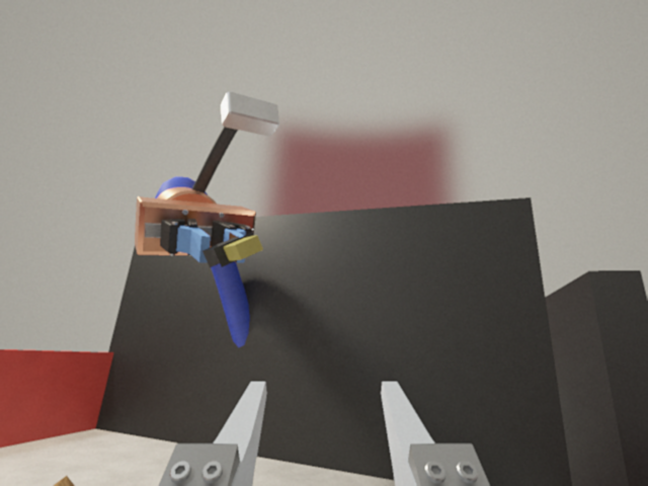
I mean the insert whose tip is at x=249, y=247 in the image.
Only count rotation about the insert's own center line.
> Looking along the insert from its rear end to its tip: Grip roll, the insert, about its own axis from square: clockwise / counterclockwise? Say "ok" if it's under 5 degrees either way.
clockwise
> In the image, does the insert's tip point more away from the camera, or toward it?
toward
